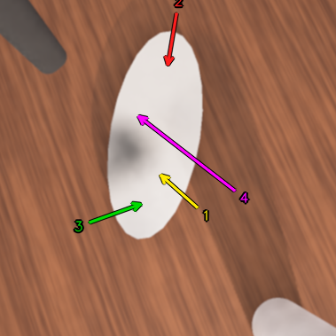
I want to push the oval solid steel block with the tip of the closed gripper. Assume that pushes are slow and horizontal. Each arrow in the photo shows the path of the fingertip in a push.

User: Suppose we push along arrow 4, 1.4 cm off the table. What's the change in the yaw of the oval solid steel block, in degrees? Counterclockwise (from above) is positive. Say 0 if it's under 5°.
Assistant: 0
